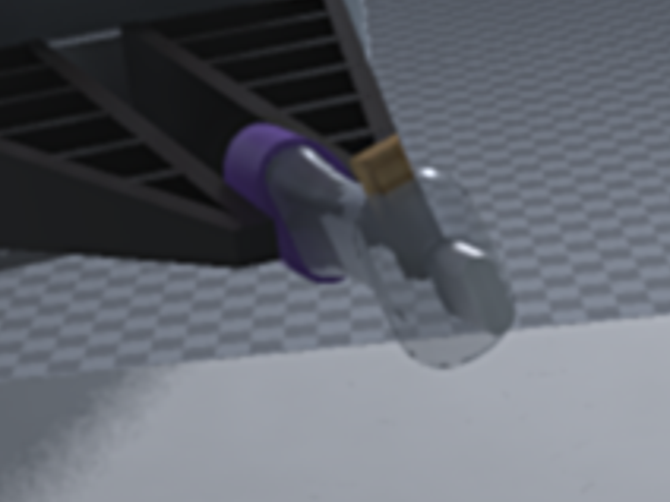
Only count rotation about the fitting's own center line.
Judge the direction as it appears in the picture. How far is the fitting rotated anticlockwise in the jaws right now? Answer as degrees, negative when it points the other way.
+17
